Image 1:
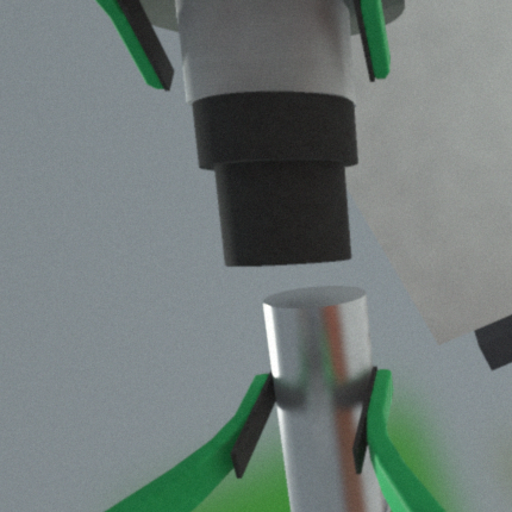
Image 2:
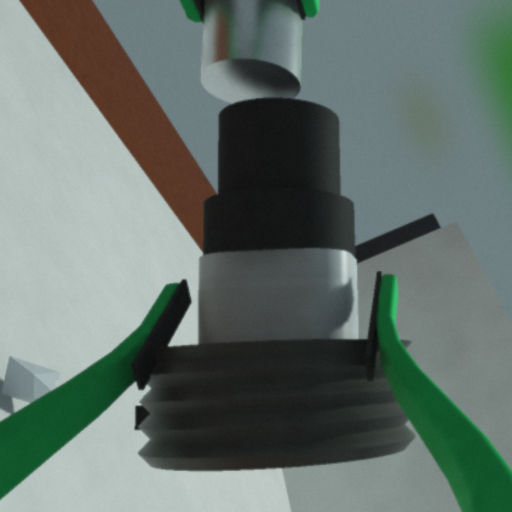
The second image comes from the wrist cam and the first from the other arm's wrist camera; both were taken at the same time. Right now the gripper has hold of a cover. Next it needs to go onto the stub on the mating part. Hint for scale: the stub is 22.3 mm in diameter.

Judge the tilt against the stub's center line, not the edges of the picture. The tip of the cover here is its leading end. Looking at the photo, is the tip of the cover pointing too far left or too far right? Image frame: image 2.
It's pointing too far left.

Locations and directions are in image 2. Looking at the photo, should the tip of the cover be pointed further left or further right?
It should be pointed further right.

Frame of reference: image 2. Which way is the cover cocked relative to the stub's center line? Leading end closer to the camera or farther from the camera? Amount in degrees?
7 deg closer

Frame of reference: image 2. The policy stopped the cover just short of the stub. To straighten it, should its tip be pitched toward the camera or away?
Its tip should be pitched away from the camera.

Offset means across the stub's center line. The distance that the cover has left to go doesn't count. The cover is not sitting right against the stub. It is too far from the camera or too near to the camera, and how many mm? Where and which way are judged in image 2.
Too far from the camera, by 2.3 mm.

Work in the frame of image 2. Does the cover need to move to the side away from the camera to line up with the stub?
No

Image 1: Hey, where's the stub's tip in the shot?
[315, 296]

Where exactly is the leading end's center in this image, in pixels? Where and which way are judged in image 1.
[289, 262]

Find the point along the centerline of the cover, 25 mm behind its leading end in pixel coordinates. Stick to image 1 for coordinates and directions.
[278, 145]

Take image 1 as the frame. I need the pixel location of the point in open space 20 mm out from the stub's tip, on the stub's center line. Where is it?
[304, 204]

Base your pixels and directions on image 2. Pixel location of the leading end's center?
[279, 118]

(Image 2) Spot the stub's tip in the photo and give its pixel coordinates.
[251, 84]

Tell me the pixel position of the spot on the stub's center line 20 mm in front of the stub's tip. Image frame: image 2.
[248, 164]

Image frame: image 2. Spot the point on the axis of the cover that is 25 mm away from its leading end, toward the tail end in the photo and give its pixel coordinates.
[280, 223]

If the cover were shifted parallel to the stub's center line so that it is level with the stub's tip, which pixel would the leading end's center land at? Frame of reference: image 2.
[280, 91]

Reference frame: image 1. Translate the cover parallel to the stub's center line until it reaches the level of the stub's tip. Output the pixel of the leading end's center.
[293, 293]

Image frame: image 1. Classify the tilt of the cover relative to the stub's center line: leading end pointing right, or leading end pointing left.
Left

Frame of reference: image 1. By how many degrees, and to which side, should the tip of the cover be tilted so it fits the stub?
2° to the right

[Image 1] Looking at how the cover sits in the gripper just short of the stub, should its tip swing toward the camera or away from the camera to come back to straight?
Its tip should swing 7° away from the camera.

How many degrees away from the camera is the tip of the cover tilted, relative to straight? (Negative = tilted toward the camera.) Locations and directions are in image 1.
-7°
